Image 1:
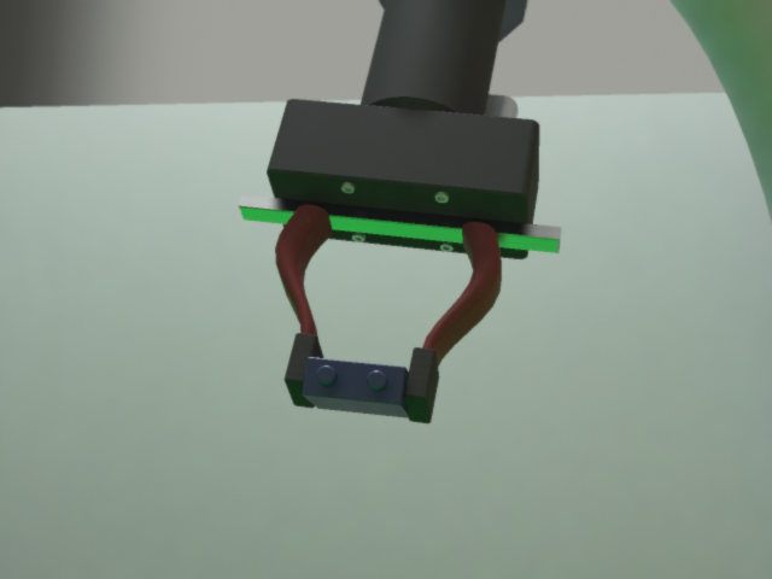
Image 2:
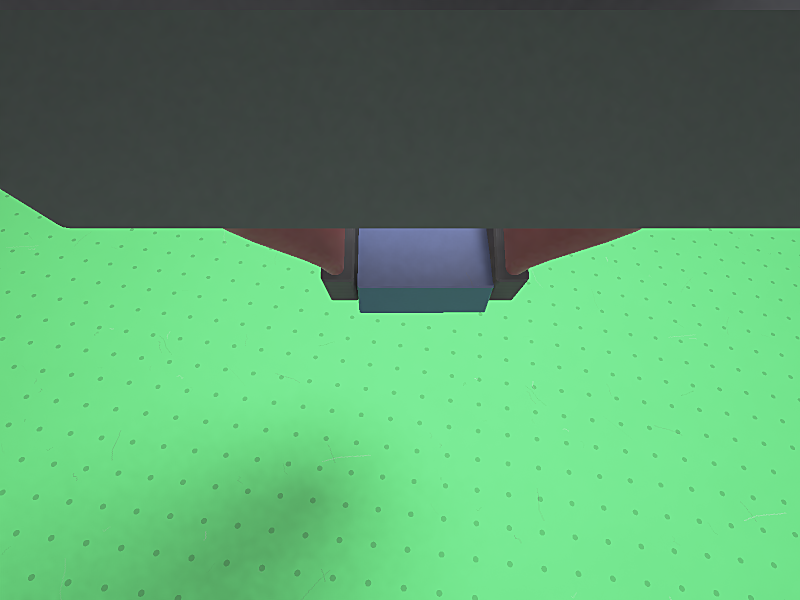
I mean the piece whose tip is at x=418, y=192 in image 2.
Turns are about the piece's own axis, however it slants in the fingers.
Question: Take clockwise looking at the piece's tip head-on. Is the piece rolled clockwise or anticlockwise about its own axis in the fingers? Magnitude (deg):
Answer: 2° anticlockwise
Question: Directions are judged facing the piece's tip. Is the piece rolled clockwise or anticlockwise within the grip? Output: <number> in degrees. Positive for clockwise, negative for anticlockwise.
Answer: -2
